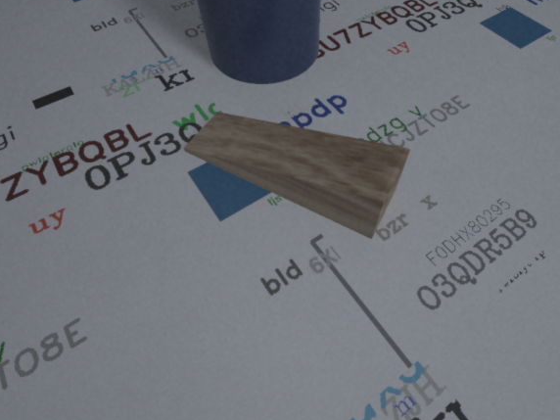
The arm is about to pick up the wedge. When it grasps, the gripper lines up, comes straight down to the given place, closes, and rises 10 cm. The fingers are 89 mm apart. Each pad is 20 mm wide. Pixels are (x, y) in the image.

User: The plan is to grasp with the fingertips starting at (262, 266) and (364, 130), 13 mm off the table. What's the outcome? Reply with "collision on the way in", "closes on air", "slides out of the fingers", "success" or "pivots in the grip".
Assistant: success
